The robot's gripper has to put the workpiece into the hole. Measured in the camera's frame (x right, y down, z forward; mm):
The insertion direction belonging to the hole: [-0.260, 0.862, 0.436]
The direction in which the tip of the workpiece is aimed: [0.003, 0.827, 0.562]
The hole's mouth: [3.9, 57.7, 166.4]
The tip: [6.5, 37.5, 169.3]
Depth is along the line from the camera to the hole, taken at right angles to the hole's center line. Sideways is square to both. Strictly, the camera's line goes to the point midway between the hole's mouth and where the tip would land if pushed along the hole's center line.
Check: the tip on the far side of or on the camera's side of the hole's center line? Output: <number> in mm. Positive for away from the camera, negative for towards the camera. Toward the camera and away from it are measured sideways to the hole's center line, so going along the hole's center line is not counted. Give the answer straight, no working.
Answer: 10.8

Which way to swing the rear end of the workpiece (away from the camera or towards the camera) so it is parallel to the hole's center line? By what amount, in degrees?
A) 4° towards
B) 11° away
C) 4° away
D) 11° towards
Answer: B

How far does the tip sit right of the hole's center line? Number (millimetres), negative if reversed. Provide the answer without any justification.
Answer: -4.8

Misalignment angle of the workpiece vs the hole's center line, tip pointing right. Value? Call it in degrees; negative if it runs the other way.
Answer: 13
